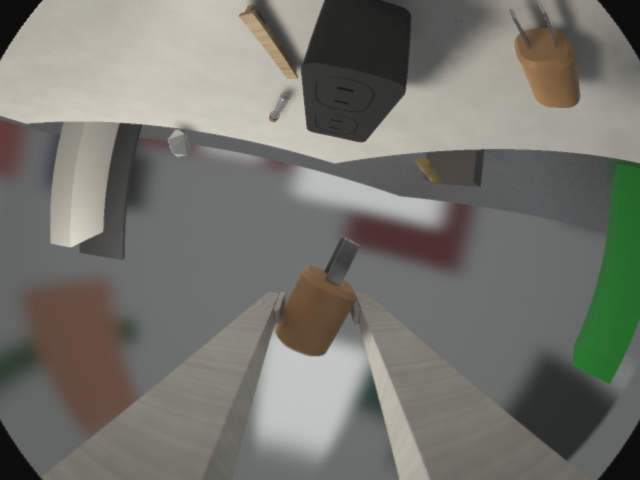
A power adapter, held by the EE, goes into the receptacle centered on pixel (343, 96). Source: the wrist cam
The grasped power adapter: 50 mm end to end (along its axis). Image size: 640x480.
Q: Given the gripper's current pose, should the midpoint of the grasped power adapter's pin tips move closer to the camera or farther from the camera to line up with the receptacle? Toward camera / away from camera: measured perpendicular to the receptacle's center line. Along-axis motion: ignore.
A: Closer

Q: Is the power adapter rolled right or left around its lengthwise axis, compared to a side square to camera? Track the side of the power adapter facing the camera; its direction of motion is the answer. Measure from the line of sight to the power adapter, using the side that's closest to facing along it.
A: Right

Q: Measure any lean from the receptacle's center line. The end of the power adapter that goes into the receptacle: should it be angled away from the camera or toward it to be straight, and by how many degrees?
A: Toward the camera, 4.5°

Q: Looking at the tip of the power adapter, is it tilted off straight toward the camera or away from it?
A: Away

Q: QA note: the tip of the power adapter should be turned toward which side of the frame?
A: Left

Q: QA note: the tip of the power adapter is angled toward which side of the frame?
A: Right

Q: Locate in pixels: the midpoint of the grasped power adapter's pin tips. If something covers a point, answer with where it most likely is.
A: (350, 240)

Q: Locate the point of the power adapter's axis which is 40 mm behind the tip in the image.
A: (309, 322)

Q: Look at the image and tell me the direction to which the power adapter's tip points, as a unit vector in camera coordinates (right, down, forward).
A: [0.43, -0.90, -0.07]

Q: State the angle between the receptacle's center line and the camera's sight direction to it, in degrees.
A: 61.5°

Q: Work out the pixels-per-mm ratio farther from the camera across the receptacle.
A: 1.1

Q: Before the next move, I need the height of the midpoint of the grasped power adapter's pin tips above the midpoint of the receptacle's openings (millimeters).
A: 60.4 mm

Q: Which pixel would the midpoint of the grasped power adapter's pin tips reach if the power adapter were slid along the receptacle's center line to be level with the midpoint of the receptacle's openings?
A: (376, 104)
